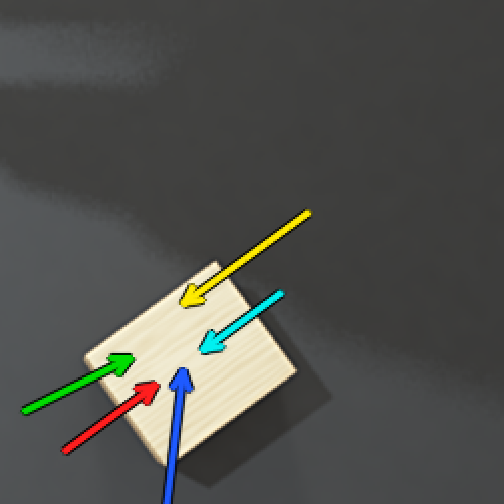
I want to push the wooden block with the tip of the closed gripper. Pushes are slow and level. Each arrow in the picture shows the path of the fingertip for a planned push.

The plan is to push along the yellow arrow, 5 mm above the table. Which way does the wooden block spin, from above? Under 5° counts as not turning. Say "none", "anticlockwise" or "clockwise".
anticlockwise
